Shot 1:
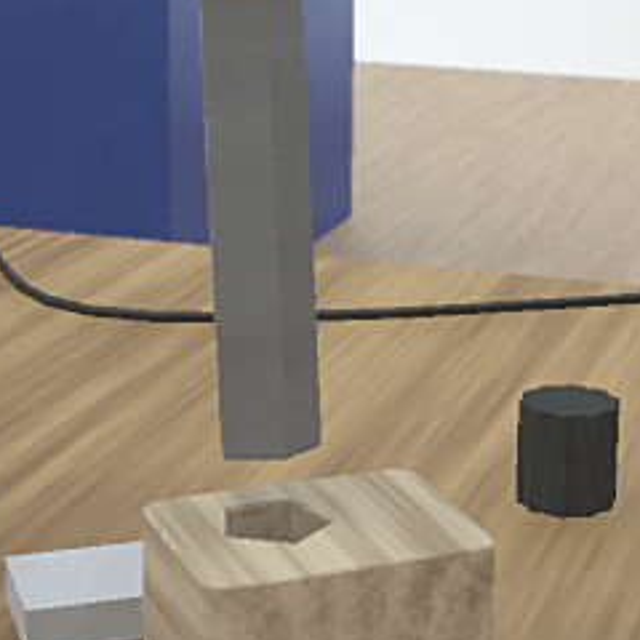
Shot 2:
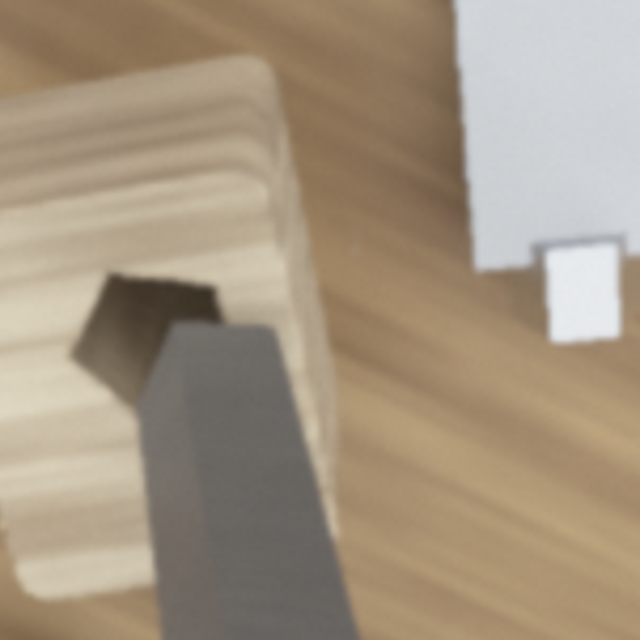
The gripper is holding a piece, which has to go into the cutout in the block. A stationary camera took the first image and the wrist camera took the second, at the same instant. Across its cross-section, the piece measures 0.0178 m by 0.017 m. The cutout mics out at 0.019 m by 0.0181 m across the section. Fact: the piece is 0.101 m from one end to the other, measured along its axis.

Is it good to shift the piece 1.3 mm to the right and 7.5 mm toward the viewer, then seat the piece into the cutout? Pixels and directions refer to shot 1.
Not yet. Tilt the piece's rear end 3° to the right and 7° toward the viewer, pivoting on its tip. Then make that move, and guide it straight in.
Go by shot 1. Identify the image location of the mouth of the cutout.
(273, 520)
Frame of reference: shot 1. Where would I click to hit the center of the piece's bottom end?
(266, 450)
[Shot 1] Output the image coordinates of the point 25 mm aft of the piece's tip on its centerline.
(259, 304)
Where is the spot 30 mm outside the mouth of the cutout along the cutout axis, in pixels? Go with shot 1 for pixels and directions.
(275, 348)
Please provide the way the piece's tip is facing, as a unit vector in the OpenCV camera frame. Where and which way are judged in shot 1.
[0.04, 0.99, 0.10]
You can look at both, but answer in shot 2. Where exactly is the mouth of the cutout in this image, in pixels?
(154, 346)
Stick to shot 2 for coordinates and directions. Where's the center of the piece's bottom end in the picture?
(218, 385)
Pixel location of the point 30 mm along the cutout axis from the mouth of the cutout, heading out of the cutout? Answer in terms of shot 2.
(133, 480)
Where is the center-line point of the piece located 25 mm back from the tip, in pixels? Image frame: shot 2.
(240, 495)
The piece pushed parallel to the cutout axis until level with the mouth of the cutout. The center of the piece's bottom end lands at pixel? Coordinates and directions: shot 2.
(222, 346)
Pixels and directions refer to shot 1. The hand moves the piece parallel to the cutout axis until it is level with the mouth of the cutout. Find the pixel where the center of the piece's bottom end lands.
(266, 504)
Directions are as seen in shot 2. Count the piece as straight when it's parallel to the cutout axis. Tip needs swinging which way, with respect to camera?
Toward the camera.
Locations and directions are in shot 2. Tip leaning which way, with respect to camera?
Away from the camera.
